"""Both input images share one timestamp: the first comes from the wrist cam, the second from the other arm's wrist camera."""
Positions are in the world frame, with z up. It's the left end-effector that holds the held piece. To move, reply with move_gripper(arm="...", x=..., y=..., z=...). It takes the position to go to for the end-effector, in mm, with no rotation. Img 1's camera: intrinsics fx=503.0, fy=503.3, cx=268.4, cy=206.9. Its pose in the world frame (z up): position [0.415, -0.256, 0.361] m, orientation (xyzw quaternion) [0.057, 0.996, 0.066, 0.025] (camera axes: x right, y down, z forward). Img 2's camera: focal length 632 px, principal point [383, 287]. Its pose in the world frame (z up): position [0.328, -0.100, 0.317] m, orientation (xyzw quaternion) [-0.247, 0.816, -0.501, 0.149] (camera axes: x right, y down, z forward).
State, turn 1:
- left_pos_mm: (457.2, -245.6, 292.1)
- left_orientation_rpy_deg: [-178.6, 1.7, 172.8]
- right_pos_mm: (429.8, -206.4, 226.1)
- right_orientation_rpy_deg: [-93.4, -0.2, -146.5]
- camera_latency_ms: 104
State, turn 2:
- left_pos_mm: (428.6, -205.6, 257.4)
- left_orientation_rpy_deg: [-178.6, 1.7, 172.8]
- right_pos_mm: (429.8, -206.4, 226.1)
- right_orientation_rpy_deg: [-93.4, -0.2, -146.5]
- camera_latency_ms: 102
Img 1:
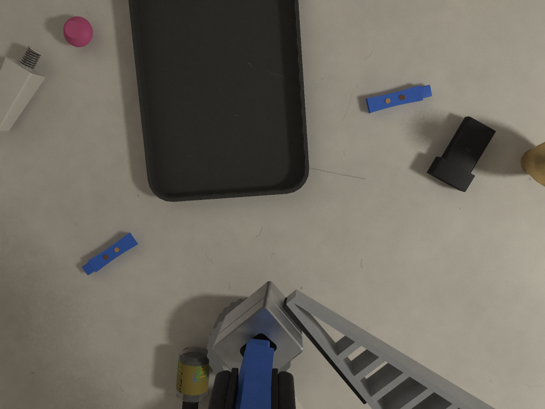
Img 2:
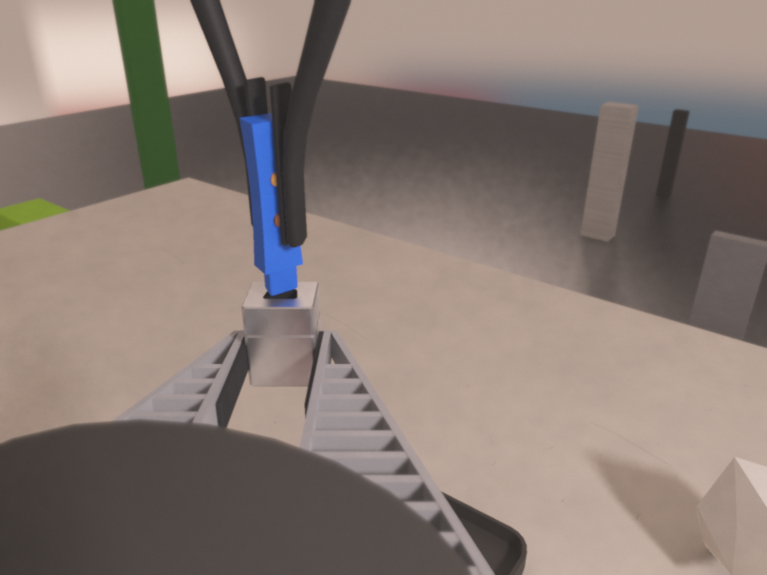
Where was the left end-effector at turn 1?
(457.2, -245.6, 292.1)

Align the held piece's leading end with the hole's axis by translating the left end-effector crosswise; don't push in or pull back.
move_gripper(arm="left", x=428.5, y=-205.6, z=257.4)

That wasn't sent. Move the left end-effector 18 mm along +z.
move_gripper(arm="left", x=428.6, y=-205.6, z=275.4)
